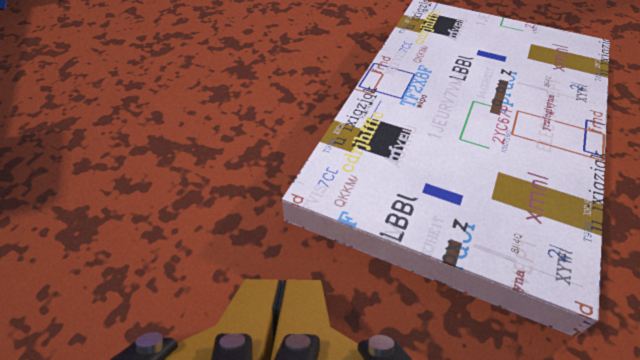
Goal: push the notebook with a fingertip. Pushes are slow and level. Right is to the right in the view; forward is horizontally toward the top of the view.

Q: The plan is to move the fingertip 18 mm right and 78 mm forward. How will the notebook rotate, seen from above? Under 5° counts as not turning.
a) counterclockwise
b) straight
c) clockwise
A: c

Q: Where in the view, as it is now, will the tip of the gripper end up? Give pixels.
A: (342, 105)

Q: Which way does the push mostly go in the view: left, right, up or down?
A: up

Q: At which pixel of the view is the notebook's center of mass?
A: (471, 117)

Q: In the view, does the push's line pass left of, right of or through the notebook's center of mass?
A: Left of it
